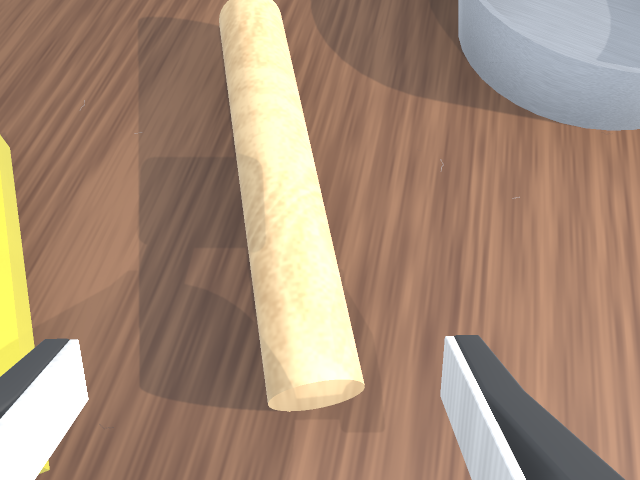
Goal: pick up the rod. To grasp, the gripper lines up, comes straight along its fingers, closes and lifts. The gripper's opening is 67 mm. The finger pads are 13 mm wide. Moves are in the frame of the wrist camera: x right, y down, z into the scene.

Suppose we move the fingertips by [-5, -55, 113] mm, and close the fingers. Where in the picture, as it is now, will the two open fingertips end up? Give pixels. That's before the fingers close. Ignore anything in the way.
[198, 163] and [365, 162]

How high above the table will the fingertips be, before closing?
39 mm

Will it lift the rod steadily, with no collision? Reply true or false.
false
